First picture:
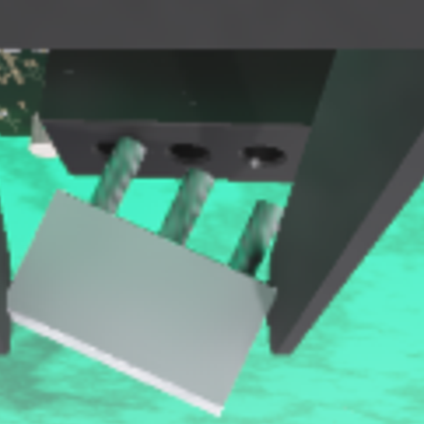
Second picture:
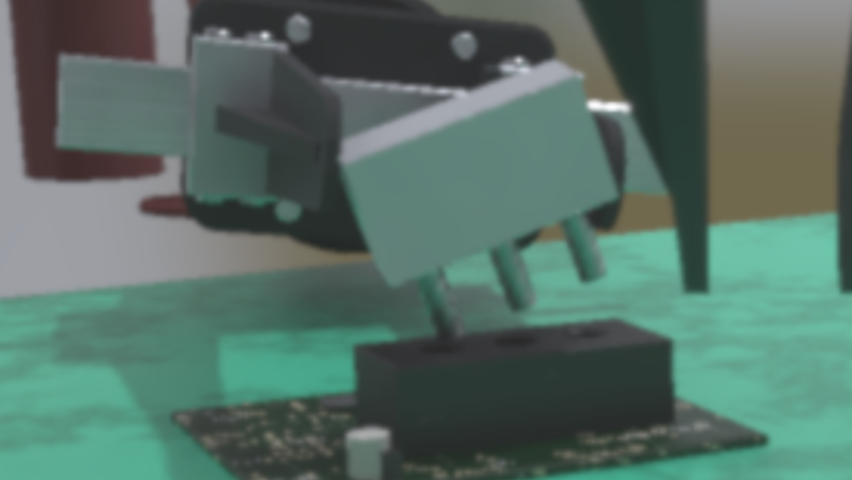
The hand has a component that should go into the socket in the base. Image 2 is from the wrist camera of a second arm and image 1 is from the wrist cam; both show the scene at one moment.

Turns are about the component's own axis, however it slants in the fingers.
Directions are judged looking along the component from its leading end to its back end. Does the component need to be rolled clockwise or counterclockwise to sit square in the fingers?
counterclockwise
